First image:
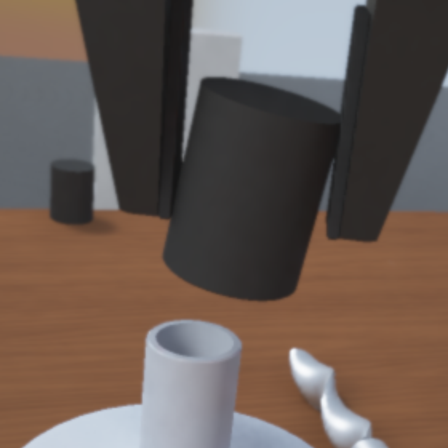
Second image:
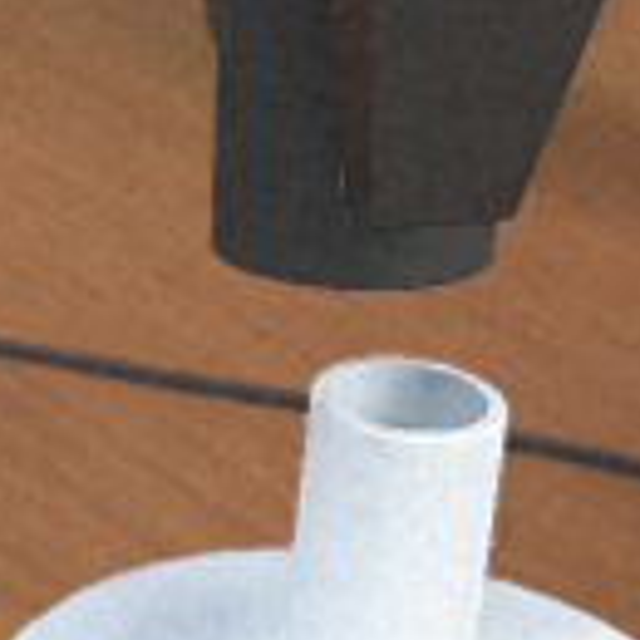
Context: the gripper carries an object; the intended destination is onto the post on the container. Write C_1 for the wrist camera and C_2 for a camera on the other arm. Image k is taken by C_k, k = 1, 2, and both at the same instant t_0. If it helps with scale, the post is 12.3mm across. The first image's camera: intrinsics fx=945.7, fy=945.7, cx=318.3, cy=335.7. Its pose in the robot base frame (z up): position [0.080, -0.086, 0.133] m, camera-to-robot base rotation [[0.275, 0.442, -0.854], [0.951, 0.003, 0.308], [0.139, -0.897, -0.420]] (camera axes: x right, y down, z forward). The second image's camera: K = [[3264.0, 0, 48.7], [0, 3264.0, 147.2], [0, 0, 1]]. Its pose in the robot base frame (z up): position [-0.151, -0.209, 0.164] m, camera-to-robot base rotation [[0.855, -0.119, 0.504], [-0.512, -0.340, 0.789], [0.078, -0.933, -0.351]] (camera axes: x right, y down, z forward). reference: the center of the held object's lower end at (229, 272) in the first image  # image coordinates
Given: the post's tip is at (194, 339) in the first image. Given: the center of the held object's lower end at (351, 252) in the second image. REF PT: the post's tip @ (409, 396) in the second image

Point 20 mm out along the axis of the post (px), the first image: (208, 191)
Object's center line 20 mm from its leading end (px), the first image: (267, 122)
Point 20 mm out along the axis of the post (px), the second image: (448, 98)
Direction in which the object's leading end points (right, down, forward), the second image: [-0.02, 0.97, 0.24]
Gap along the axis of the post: 8.5 mm
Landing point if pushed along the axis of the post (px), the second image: (336, 375)
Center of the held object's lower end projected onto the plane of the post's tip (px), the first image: (223, 331)

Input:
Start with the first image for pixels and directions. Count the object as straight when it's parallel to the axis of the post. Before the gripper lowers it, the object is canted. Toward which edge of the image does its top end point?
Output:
Right

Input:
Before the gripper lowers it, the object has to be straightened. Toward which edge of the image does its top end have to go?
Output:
Left

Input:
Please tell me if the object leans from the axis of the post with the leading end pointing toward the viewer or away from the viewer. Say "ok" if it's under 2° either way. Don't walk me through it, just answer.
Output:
ok

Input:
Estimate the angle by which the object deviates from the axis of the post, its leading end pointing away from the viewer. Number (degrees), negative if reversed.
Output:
-1

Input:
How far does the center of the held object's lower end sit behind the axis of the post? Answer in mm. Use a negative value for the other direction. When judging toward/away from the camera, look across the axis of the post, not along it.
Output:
+3.5

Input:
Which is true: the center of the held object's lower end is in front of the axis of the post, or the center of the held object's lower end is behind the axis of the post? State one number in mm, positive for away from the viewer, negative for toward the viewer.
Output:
+3.5
